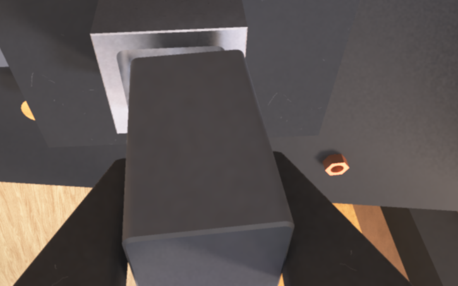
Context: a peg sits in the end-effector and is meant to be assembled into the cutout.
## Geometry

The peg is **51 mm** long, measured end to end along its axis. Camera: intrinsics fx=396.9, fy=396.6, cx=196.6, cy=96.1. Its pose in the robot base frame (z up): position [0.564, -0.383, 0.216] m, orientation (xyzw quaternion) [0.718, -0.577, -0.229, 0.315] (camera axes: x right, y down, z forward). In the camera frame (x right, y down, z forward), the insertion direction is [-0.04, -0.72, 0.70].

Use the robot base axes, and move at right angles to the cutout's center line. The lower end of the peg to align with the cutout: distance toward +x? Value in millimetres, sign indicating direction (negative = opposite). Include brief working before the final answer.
Move to the right ≈ -4.6 mm, along [0.21, -0.98, 0.00]
Move away from the viewer ≈ 4.7 mm, along [-0.98, -0.21, 0.00]
x: -4.6 × 0.21 + 4.7 × -0.98 = -5.6 mm
Answer: -5.6
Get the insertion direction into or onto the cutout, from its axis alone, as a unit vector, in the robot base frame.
[0.00, 0.00, -1.00]
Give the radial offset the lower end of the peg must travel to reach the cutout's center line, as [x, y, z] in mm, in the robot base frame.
[-5.6, 3.5, 0.0]
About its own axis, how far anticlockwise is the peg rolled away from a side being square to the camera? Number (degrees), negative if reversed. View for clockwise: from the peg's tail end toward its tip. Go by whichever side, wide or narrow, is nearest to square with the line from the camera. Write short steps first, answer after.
Across its tip, its midline runs from (139, 98) to (239, 89)
Square to the camera, that would run from (139, 100) to (239, 88)
So it's rolled about 2° clockwise
Answer: -2
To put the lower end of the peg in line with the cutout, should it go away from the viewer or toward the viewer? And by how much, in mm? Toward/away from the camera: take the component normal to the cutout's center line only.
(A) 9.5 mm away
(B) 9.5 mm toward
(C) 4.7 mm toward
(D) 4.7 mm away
D
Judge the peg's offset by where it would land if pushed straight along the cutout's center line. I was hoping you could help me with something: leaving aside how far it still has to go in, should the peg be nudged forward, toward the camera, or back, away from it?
back
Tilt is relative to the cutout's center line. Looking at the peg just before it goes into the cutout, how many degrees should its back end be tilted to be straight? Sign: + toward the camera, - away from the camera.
-3°
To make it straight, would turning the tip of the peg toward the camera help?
Yes
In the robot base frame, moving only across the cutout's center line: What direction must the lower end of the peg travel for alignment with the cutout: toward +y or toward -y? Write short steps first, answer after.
Move to the right ≈ -4.6 mm, along [0.21, -0.98, 0.00]
Move away from the viewer ≈ 4.7 mm, along [-0.98, -0.21, 0.00]
y: -4.6 × -0.98 + 4.7 × -0.21 = 3.5 mm
Answer: +y
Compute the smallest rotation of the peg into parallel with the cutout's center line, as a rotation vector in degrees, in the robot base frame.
[-3, -3, 0]
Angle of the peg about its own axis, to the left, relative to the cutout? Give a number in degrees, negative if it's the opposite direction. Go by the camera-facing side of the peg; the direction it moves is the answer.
0
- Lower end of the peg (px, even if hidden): (189, 94)
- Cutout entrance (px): (174, 87)
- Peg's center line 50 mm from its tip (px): (209, 264)
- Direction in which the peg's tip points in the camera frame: [-0.09, -0.68, 0.73]
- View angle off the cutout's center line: 44°
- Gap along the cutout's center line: 7.6 mm
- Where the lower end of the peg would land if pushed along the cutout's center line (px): (189, 76)
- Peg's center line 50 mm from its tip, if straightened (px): (195, 269)
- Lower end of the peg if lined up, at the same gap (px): (174, 105)
